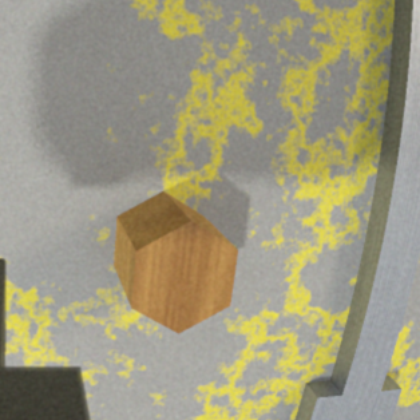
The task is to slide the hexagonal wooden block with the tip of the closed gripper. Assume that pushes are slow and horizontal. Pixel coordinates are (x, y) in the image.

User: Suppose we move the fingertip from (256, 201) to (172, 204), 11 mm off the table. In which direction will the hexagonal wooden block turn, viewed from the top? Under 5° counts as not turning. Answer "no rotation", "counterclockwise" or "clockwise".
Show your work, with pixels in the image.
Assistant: In the image, it goes mostly left.
The center of mass is at (171, 258). Projected to the push's height, it's at (166, 251).
The push's line passes above the center of mass.
Pushing left, above the center of mass, turns it counterclockwise.
Answer: counterclockwise
